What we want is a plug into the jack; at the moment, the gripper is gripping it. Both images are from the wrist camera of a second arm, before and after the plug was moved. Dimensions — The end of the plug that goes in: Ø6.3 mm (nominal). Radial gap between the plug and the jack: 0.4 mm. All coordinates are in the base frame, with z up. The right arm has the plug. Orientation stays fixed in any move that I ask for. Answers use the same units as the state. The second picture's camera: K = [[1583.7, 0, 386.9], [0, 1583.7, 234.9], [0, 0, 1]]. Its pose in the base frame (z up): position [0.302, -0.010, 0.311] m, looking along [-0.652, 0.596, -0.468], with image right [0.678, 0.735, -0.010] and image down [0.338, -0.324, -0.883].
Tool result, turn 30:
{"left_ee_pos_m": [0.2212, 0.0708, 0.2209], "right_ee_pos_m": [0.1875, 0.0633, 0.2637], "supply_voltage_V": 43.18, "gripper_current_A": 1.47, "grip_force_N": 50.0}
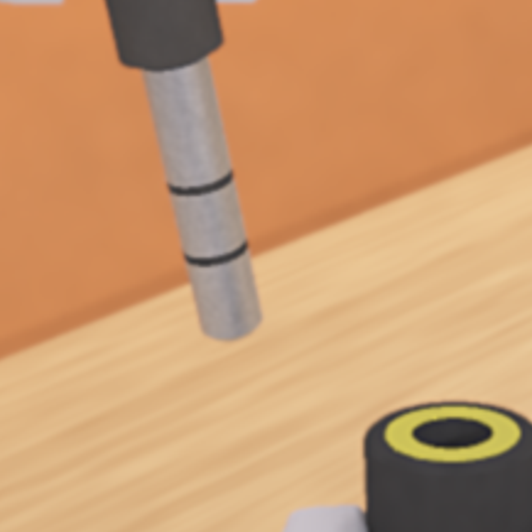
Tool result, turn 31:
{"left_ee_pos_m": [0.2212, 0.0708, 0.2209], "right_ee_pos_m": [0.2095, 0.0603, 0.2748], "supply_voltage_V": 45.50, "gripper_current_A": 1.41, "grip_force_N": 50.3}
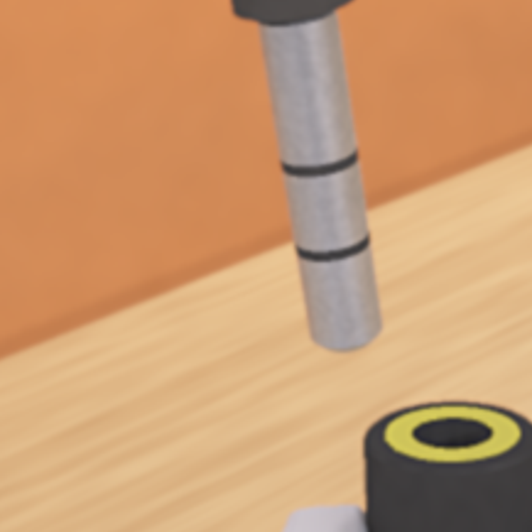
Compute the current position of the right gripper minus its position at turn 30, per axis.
[0.0220, -0.0030, 0.0111]
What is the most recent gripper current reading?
1.41 A
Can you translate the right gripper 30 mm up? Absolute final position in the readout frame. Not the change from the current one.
[0.2095, 0.0603, 0.3048]
